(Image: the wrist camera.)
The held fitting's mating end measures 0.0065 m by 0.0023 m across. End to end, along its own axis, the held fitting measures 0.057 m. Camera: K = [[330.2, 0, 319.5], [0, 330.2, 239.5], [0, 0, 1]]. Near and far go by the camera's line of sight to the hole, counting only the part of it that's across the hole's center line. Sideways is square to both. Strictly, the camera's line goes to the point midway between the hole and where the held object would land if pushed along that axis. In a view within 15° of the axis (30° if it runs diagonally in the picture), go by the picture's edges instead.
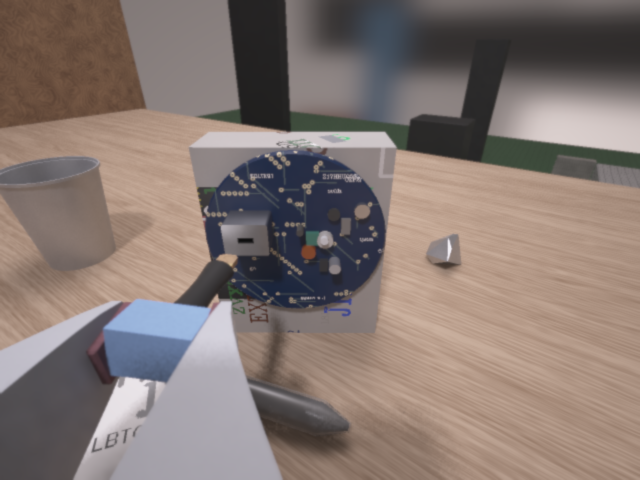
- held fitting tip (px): x=231, y=256
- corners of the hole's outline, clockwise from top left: x=237, y=238, x=253, y=238, x=253, y=243, x=237, y=243
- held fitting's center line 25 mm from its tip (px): x=205, y=287
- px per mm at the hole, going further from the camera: 2.0
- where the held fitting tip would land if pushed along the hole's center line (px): x=240, y=234
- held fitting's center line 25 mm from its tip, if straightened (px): x=212, y=299

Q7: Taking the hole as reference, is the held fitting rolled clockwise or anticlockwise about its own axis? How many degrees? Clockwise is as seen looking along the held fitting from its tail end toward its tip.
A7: 6° clockwise

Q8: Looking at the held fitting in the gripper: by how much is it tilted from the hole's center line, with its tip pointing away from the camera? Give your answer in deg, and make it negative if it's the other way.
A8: +8

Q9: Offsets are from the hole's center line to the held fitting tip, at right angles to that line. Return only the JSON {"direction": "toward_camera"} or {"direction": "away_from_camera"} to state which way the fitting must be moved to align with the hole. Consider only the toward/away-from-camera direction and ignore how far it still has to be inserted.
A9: {"direction": "away_from_camera"}

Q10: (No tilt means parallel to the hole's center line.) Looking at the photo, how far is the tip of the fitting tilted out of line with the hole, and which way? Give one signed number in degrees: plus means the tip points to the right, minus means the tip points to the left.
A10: 7°

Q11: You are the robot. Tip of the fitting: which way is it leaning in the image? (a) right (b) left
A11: a
